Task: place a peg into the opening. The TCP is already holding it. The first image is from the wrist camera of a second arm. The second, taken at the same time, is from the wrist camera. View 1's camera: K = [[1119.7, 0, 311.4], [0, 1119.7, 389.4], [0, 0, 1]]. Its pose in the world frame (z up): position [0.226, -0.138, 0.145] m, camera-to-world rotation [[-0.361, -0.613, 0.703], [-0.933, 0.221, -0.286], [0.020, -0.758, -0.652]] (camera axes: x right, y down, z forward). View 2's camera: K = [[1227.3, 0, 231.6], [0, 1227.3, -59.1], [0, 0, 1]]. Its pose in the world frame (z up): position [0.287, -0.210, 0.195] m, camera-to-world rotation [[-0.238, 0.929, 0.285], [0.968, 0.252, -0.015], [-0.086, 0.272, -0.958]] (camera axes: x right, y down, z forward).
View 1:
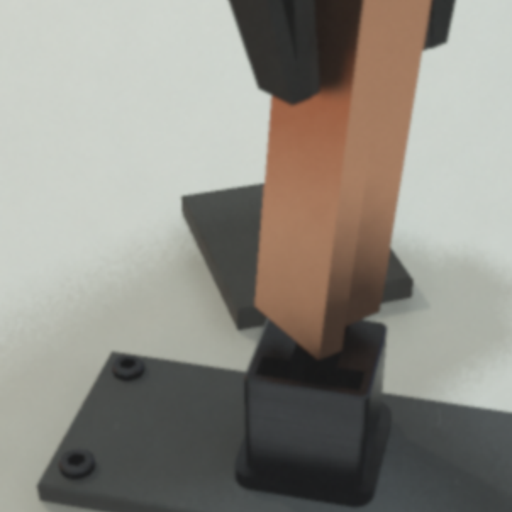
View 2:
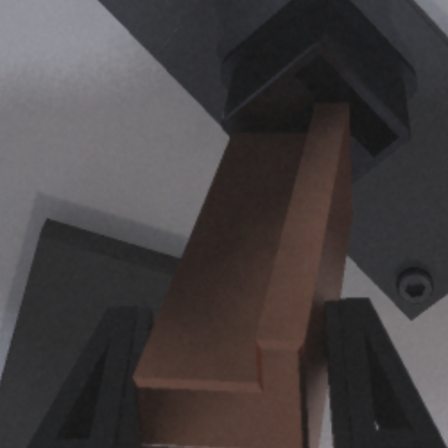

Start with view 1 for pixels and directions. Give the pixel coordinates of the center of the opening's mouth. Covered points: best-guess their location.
(317,349)

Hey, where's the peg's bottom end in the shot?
(326,319)

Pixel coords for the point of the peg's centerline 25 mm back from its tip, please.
(342,187)

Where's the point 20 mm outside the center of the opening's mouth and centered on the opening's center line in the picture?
(320,249)

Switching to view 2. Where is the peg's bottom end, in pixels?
(292,156)

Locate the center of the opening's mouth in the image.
(315,131)

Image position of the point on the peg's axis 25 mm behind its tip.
(269,238)

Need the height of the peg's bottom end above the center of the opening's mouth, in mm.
3.5

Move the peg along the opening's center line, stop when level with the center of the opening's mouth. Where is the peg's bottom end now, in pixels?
(292,145)

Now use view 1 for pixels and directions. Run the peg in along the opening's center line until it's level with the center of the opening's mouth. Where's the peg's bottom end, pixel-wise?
(325,335)

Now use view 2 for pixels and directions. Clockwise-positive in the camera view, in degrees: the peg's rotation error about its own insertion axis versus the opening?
39.7°

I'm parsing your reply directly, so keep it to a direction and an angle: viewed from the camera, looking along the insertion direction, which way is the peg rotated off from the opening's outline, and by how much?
clockwise 39.7°

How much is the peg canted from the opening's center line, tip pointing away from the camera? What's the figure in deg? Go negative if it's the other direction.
+1.2

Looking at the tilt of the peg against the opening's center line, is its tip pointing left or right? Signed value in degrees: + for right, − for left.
+4.4

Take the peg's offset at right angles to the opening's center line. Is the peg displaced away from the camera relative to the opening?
Yes

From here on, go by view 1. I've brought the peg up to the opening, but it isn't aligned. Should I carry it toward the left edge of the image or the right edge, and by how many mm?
The left edge, 1.2 mm

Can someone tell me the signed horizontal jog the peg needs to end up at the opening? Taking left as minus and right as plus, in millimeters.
-1.2 mm
